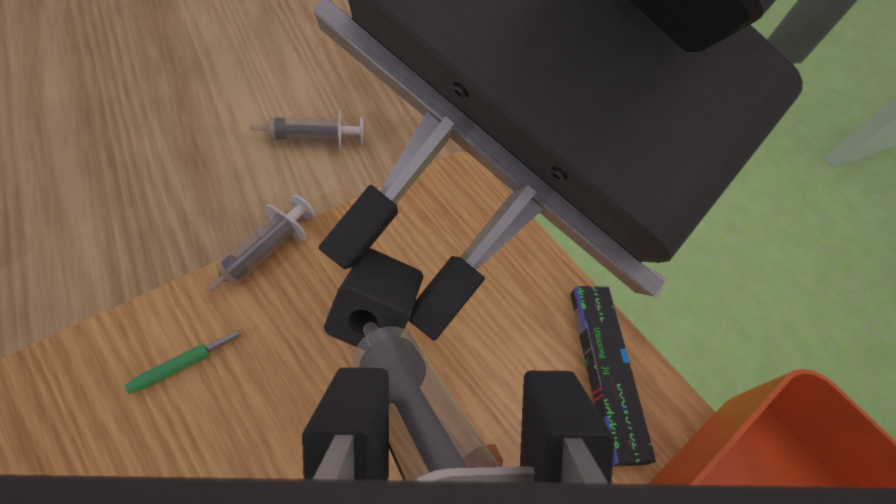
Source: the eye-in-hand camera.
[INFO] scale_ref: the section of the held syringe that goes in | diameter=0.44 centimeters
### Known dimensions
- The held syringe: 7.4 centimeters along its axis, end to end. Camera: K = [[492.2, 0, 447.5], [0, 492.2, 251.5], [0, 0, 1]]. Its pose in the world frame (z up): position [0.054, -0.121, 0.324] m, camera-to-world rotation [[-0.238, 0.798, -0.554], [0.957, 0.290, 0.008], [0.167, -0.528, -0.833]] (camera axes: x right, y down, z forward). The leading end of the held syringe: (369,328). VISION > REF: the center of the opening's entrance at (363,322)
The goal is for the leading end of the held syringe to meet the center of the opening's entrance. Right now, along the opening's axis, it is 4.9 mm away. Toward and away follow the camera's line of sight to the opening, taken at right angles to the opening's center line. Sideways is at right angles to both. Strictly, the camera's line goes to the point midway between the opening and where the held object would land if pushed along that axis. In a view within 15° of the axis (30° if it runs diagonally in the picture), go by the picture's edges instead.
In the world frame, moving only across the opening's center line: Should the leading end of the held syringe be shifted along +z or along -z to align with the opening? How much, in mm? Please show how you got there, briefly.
Move right ≈ -2.1 mm, along [0.08, 0.99, -0.15]
Move farther from the camera ≈ 3.2 mm, along [0.47, -0.17, -0.87]
z: -2.1 × -0.15 + 3.2 × -0.87 = -2.5 mm
Answer: -z, 2.5 mm

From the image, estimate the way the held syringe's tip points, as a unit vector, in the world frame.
[-0.66, -0.50, -0.56]

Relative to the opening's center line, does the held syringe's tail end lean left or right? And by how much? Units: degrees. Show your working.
Tip at (369,328)
30 mm back along its center line: (410,401)
If it were straight, that would be at (330,414)
The difference has a component of 66.9 px right
At about 4.83 px/mm, that's 66.9 / 4.83 = 13.9 mm
Its tail end leans asin(13.9 / 30) = 28° that way, so its tip points left
Answer: Right, 28°

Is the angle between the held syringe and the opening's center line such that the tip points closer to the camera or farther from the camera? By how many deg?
Farther, 17°

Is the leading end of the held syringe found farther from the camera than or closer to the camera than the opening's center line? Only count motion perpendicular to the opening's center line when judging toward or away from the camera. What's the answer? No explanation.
Closer

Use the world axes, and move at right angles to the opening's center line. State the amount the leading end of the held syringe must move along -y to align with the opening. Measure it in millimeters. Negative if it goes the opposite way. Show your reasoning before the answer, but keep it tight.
Move right ≈ -2.1 mm, along [0.08, 0.99, -0.15]
Move farther from the camera ≈ 3.2 mm, along [0.47, -0.17, -0.87]
y: -2.1 × 0.99 + 3.2 × -0.17 = -2.6 mm
Answer: 2.6

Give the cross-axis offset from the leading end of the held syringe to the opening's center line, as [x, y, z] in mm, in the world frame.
[1.3, -2.6, -2.5]

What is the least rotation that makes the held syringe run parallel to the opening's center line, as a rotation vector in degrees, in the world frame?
[14, 11, -27]

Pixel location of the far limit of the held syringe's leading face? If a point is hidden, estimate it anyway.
(367,334)

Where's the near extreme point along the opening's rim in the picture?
(368,311)

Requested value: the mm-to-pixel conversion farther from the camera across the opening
2.9

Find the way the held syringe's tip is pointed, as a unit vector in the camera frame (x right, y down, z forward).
[-0.41, -0.38, 0.83]

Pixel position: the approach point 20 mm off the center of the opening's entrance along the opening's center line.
(339,372)

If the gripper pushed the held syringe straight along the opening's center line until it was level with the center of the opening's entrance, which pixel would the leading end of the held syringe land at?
(374,317)
